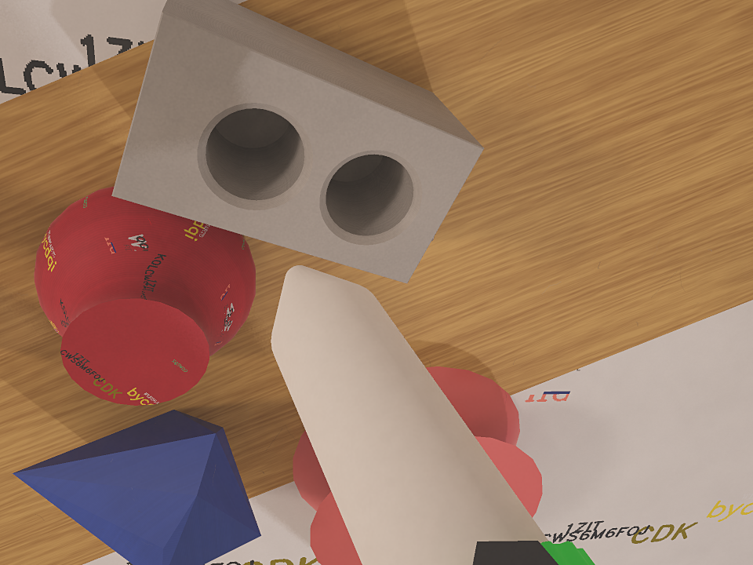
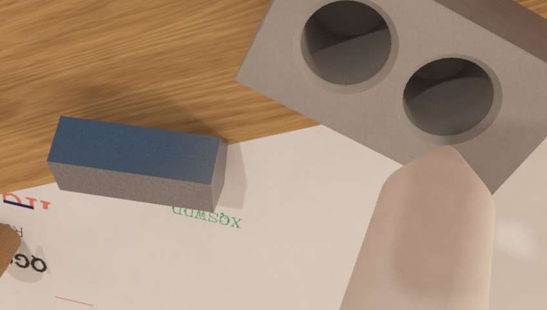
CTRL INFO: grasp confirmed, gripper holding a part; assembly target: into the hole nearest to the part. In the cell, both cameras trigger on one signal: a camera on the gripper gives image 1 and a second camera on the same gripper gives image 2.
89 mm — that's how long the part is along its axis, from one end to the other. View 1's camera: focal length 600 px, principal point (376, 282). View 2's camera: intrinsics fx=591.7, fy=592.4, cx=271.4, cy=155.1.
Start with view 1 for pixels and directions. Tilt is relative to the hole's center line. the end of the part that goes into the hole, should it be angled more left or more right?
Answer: right
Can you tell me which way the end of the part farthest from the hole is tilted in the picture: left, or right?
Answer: Right
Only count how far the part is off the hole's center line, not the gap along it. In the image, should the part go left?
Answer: Yes
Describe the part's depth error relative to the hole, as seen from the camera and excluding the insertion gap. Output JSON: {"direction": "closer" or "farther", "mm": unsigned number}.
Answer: {"direction": "farther", "mm": 9.1}
